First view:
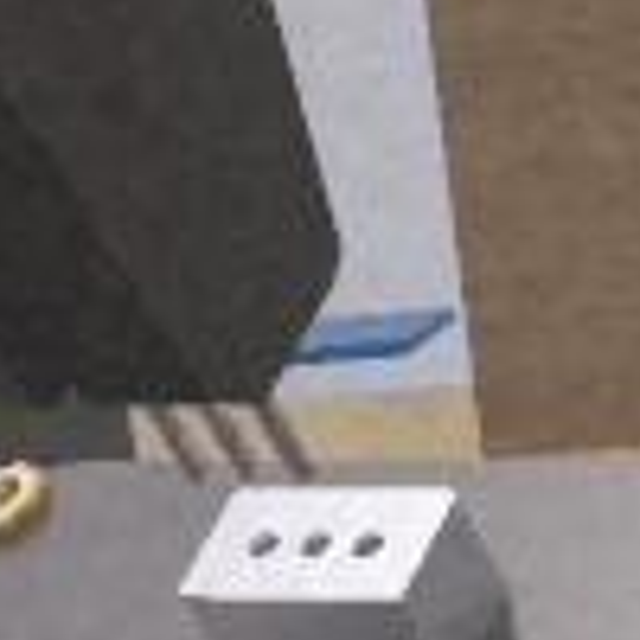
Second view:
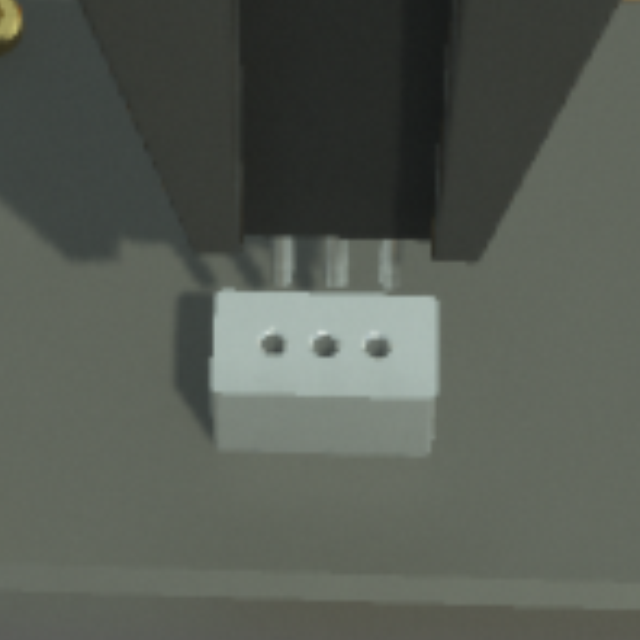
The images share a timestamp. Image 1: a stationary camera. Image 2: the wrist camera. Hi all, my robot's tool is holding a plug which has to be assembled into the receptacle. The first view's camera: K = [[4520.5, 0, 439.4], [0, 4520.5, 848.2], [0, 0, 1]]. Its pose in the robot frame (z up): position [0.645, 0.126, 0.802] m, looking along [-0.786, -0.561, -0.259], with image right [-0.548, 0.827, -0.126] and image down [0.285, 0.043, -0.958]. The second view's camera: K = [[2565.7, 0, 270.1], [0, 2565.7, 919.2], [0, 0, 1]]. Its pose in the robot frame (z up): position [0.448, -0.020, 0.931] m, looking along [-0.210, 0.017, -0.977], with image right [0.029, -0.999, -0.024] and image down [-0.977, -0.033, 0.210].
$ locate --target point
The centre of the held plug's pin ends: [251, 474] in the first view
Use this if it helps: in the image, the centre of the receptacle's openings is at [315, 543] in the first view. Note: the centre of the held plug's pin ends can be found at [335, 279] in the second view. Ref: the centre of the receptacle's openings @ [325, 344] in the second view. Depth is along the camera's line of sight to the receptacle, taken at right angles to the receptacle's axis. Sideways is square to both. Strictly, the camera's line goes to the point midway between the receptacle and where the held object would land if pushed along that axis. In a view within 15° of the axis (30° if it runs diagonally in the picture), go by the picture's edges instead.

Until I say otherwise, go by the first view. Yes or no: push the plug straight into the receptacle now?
No. Move the plug 0.9 mm right. Then slide it straight in.
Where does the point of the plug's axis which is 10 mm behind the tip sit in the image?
[169, 341]
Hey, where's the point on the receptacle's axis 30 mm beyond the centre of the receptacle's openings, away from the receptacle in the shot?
[64, 135]
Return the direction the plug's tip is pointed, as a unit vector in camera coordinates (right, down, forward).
[0.41, 0.65, 0.65]
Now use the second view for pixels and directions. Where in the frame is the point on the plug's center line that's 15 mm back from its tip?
[340, 130]
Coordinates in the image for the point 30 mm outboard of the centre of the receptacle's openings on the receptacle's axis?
[333, 40]
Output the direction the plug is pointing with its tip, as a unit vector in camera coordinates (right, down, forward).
[0.00, 0.36, 0.93]
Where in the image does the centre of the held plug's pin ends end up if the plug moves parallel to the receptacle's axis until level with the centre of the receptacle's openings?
[333, 334]
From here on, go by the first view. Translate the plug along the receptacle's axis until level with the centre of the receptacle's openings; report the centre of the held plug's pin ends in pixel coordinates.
[301, 554]
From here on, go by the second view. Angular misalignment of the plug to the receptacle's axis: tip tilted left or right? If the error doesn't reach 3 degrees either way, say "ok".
ok
